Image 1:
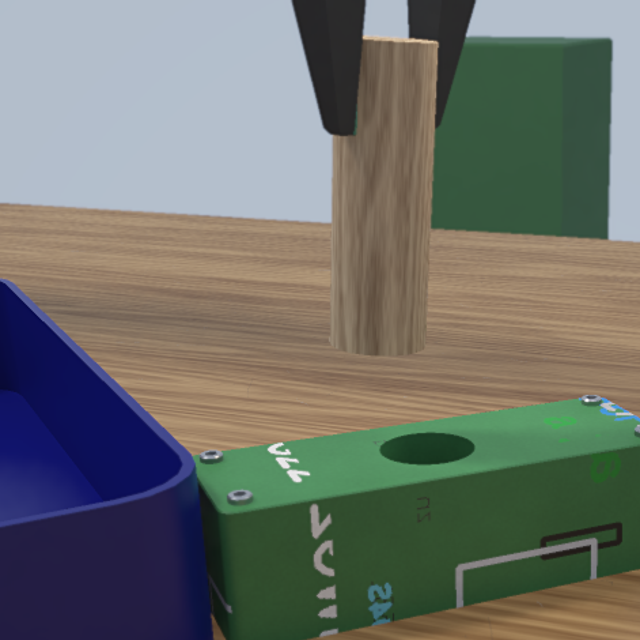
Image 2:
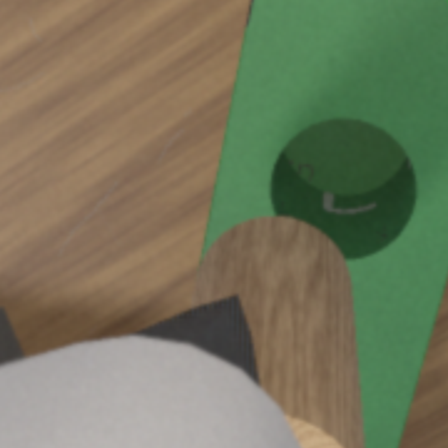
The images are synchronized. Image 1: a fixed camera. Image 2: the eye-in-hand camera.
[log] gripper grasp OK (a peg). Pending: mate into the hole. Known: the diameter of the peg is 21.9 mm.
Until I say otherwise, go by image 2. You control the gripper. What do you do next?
Tilt the peg's tail end 4 deg to the far side, pivoting on its leading end. Move the peg 8.5 mm right and 7.4 mm to the near side. Then guide it straight in.
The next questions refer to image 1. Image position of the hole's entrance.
(427, 448)
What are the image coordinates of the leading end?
(377, 343)
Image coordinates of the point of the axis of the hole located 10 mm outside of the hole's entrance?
(426, 407)
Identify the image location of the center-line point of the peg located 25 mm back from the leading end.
(380, 233)
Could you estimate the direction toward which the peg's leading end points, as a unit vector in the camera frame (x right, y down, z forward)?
[-0.07, 0.93, 0.36]
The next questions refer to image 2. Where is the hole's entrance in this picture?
(343, 191)
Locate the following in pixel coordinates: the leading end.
(274, 292)
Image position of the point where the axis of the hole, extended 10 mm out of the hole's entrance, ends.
(342, 213)
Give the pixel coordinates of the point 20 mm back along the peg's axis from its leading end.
(270, 344)
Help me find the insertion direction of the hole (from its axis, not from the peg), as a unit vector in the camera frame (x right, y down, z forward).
[0.02, -0.51, 0.86]
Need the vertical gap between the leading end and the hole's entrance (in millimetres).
24.3
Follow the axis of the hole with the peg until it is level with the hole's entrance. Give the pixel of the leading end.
(283, 231)
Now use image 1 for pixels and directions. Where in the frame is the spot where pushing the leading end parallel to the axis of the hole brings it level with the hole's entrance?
(382, 443)
